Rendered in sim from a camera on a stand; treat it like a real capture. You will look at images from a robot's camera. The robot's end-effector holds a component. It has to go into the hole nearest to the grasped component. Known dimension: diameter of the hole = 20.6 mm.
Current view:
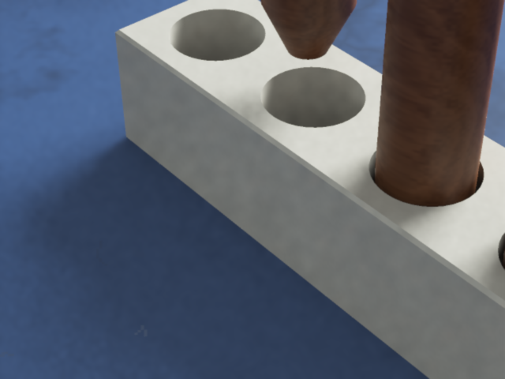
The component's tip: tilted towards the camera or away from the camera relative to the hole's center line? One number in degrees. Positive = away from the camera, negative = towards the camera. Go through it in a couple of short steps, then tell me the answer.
If it were straight, the component would be seen about 57° from end-on
It's seen about 57° from end-on
Its upper end leans 57 - 57 = 0°
Answer: 0
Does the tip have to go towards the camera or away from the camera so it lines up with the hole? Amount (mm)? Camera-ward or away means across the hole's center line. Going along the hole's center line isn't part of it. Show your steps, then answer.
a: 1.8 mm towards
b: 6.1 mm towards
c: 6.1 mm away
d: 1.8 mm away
Tip at (307, 48), hole at (313, 96)
Gap along the axis ≈ 7.1 mm
Pushed straight in, it lands at (306, 78)
Its miss has a component of 17.6 px away from the camera
Scale that way ≈ 2.89 px/mm
Offset = 17.6 / 2.89 = 6.1 mm
Answer: b
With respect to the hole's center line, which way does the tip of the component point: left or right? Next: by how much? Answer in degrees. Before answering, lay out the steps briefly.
Tip at (307, 48)
10 mm back along its center line: (308, 3)
If it were straight, that would be at (308, 3)
The difference has a component of 0.0 px left
At about 5.25 px/mm, that's 0.0 / 5.25 = 0.0 mm
Its upper end leans asin(0.0 / 10) = 0° that way
Answer: 0°
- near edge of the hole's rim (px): (312, 127)
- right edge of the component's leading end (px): (328, 48)
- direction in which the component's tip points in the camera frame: [0.01, 0.77, 0.64]
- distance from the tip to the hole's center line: 6.2 mm
